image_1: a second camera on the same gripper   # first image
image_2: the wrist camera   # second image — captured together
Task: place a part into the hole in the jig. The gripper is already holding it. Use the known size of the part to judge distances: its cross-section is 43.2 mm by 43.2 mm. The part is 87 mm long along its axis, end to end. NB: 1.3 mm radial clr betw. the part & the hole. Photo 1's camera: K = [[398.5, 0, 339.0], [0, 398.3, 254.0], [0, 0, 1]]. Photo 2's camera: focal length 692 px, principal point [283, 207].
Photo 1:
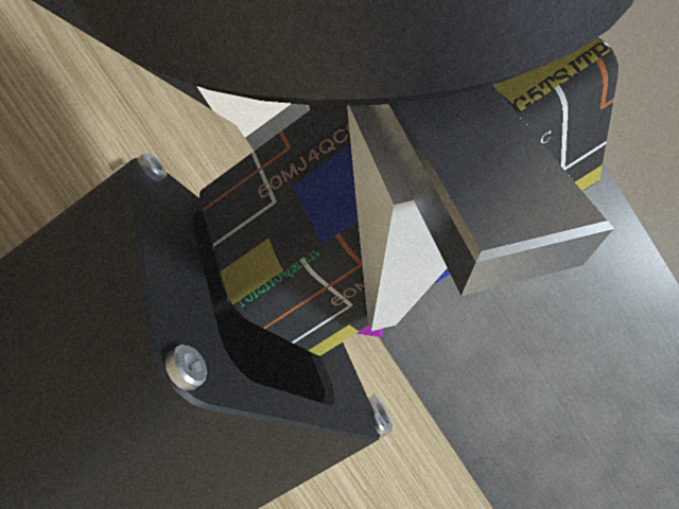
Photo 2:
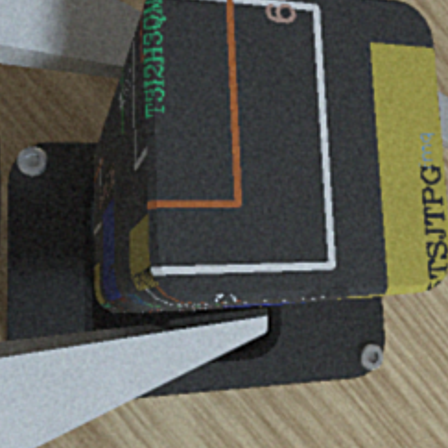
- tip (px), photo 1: [261, 276]
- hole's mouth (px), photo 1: [268, 309]
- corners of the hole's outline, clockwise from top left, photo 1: [193, 207], [287, 277], [336, 402], [233, 367]
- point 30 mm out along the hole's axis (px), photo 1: [363, 247]
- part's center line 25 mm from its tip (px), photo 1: [335, 226]
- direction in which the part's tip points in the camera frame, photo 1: [-0.83, 0.55, 0.14]
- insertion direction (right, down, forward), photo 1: [-0.83, 0.54, 0.13]
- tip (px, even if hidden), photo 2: [182, 223]
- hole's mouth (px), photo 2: [186, 263]
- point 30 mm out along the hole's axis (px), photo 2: [215, 252]
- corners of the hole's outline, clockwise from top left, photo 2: [91, 172], [267, 176], [275, 349], [93, 363]
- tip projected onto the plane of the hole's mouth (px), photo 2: [181, 224]
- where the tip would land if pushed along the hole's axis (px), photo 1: [256, 279]
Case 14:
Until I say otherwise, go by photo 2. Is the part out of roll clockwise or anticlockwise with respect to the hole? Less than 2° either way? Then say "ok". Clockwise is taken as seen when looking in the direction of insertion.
ok
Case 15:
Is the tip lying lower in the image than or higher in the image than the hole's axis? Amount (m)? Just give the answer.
0.0099 m higher
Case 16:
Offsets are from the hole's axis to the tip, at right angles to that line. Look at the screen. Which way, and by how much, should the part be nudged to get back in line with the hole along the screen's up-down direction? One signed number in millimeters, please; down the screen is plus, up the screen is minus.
+9.9 mm
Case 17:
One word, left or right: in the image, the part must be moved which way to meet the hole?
right
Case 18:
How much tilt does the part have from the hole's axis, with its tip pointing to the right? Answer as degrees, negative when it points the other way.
0
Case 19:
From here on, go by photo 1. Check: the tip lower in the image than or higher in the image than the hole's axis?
higher
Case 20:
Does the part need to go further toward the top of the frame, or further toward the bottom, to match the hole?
Further toward the bottom
